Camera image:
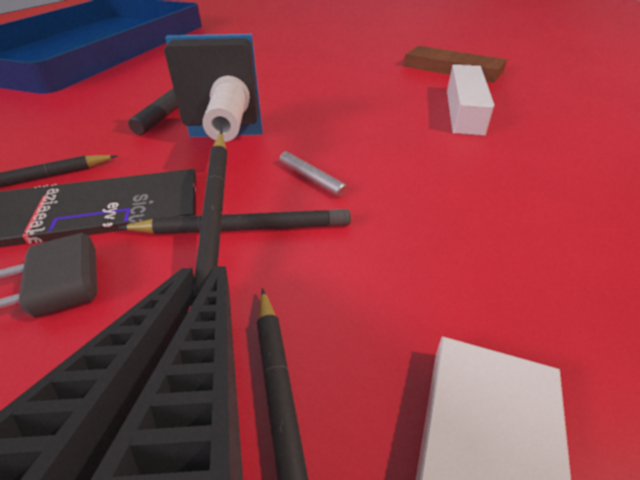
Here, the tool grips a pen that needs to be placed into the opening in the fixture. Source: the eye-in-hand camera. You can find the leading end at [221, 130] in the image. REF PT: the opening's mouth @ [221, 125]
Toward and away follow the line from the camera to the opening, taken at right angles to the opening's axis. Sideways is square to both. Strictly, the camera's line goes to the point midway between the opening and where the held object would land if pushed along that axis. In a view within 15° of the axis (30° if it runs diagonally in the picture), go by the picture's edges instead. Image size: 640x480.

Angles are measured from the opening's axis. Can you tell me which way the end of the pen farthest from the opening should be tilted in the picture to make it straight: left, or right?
Left

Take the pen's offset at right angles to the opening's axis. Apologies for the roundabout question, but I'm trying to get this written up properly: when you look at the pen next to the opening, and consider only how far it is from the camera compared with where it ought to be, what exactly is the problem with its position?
It's too far from the camera

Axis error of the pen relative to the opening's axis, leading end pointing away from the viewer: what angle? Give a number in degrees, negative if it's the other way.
-10

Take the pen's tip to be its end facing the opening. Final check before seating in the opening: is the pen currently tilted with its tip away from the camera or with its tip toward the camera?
It is tilted with its tip 10° toward the camera.

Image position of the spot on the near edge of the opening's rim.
[223, 116]

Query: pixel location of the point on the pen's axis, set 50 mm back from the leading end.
[214, 197]

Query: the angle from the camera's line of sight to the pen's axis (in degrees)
37°

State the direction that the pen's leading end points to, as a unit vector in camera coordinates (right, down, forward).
[-0.09, -0.79, 0.61]

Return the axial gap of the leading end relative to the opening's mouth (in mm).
4 mm

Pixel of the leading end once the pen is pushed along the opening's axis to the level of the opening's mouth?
[222, 127]
